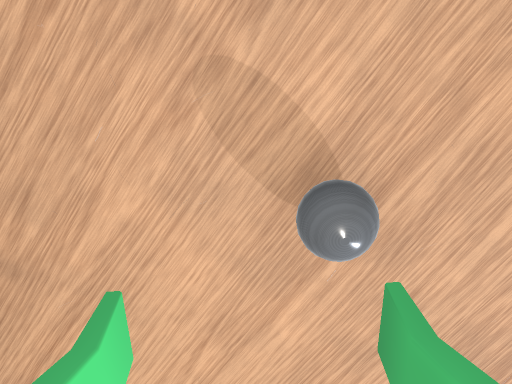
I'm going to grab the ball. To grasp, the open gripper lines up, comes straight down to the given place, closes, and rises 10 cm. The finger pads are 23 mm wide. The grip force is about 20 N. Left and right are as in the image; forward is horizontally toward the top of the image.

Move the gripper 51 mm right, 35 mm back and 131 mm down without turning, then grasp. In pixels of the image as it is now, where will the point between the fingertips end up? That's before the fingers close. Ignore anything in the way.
(341, 213)

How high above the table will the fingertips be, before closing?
29 mm

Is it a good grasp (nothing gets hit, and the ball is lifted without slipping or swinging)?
Yes.
